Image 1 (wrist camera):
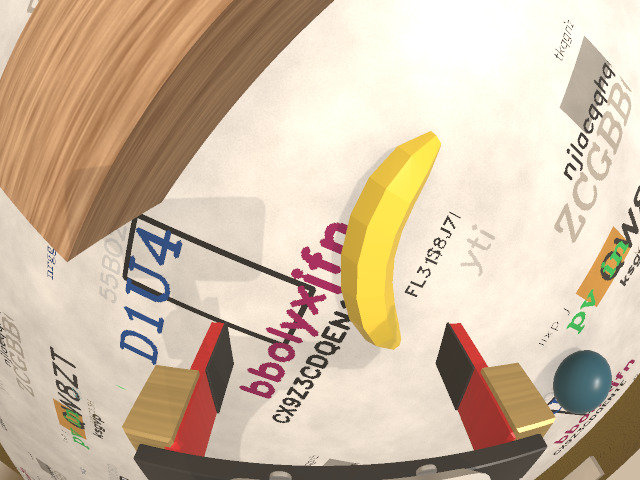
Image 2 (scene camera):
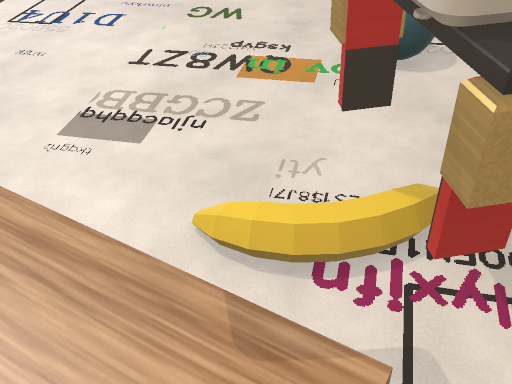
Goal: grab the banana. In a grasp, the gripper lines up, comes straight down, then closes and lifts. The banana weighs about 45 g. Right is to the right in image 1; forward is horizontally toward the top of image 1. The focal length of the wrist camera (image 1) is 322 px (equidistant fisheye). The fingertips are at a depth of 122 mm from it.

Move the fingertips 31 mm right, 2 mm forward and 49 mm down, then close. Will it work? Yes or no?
Yes
